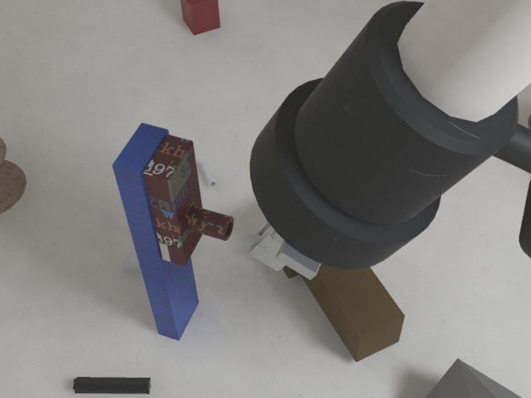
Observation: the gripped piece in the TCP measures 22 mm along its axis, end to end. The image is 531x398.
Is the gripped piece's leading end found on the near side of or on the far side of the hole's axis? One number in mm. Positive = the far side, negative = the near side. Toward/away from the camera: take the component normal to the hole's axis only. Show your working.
Tip at (248, 238), hole at (229, 229)
Gap along the axis ≈ 10.0 mm
Pushed straight in, it lands at (229, 233)
Its miss has a component of 1.7 px to the far side
Scale that way ≈ 0.57 px/mm
Offset = 1.7 / 0.57 = 3.0 mm
=> +3.0

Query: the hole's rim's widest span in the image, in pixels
15 px

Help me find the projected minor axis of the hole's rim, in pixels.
4 px

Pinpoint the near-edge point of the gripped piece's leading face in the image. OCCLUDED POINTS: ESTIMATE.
(246, 238)

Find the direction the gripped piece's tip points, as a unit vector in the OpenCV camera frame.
[-0.95, -0.24, 0.20]

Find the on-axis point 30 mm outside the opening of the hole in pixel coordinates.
(286, 245)
